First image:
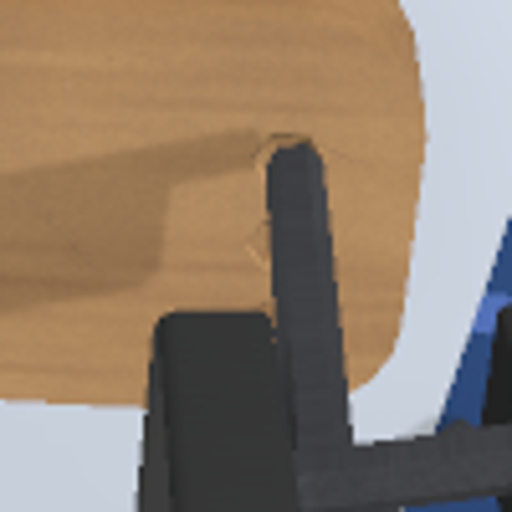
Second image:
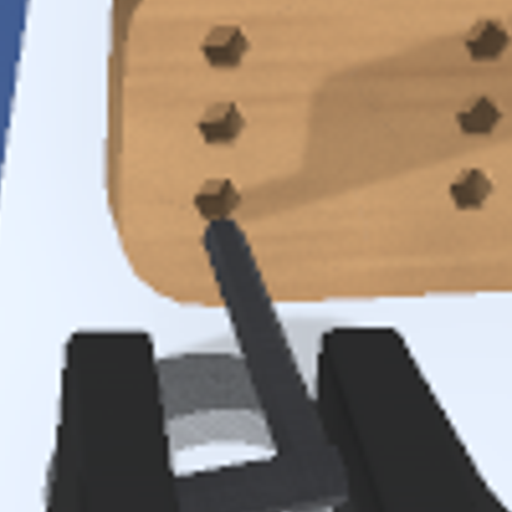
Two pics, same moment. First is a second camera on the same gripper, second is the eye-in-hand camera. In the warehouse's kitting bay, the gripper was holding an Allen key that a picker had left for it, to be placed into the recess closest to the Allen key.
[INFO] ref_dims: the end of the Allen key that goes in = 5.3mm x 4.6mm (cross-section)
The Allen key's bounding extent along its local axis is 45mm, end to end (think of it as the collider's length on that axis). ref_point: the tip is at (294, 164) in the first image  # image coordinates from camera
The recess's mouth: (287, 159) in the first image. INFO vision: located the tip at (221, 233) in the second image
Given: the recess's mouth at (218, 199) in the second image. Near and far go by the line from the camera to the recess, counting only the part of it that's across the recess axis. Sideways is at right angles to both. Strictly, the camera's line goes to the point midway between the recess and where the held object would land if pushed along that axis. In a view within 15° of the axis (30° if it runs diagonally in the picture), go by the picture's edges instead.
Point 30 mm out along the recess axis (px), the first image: (293, 381)
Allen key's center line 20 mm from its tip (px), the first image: (305, 298)
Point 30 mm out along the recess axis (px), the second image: (283, 333)
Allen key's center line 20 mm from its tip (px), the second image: (259, 333)
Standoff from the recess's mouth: 4 mm
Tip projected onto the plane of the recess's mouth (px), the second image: (214, 217)
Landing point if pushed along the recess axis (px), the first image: (293, 137)

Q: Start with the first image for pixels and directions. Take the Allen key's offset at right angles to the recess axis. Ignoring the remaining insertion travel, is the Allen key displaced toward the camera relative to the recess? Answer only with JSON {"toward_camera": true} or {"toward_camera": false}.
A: {"toward_camera": true}

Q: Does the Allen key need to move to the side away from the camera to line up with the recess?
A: Yes

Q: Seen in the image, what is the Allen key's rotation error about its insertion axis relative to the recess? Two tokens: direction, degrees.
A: anticlockwise 10

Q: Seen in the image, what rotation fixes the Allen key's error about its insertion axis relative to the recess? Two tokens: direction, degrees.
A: clockwise 10

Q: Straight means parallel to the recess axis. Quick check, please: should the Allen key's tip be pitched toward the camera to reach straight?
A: Yes

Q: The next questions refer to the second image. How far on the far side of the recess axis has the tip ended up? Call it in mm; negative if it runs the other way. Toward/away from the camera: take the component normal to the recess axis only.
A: +2

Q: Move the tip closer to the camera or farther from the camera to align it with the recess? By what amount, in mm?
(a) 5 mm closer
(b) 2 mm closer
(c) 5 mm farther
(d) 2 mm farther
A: b

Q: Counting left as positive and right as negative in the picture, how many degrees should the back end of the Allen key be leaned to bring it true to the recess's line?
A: -3°

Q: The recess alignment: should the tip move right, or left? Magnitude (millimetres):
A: 1 mm right

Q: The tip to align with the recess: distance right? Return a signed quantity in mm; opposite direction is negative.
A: +1
